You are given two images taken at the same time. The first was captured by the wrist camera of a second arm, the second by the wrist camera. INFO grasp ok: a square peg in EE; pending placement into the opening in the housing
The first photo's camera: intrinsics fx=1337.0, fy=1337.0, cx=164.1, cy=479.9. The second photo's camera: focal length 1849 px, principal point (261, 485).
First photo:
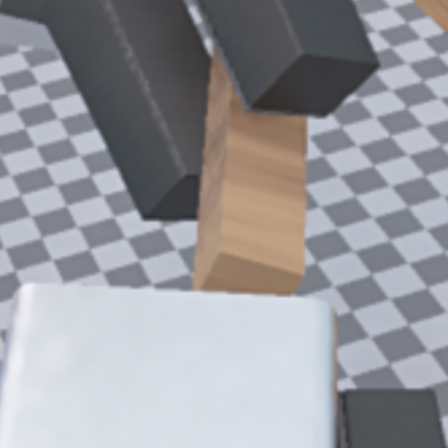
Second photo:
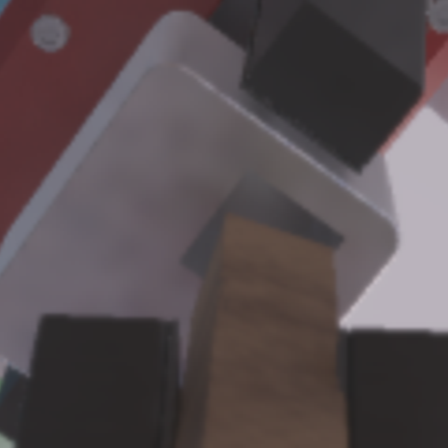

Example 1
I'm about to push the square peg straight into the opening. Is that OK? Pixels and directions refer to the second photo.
Not yet. Twist the square peg 18 degrees clockwise, as seen from its back end. Then guide it straight in.

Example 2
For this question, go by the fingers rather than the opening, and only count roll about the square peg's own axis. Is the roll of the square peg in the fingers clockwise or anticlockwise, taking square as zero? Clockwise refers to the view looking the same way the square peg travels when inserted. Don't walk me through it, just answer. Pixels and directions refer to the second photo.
Clockwise
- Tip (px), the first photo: (246, 292)
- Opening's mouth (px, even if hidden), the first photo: (240, 358)
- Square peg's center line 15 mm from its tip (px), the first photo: (251, 192)
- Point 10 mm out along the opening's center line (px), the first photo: (244, 285)
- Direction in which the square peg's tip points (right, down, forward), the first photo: [-0.07, 0.82, -0.56]
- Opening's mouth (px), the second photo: (261, 250)
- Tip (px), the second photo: (262, 281)
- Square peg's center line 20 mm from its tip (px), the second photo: (258, 369)
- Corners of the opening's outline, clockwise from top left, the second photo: (248, 167), (346, 238), (274, 329), (177, 261)
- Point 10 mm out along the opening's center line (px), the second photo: (261, 288)
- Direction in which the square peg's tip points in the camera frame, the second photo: [0.01, -0.43, 0.90]
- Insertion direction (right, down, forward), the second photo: [0.01, -0.43, 0.90]
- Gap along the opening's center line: 9 mm
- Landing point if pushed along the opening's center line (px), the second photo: (262, 246)
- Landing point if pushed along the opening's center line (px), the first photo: (242, 359)
